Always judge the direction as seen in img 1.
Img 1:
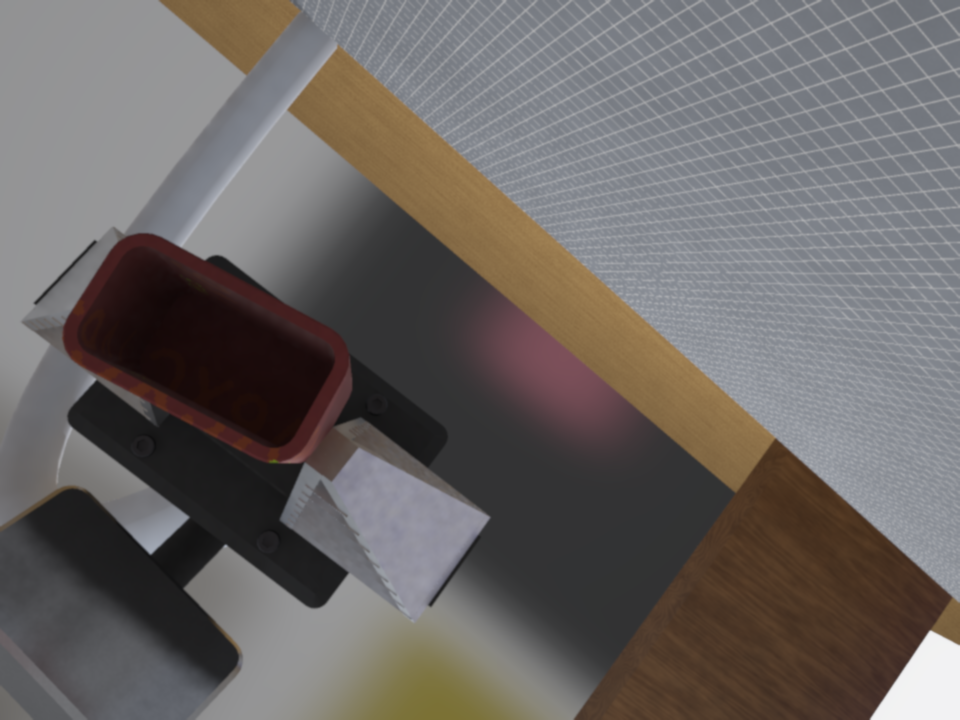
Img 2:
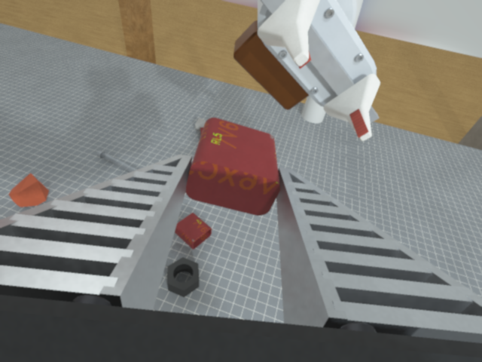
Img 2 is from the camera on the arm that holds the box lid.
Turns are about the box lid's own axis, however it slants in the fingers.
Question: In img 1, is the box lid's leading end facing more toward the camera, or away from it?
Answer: toward
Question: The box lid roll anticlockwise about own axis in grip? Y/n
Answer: yes
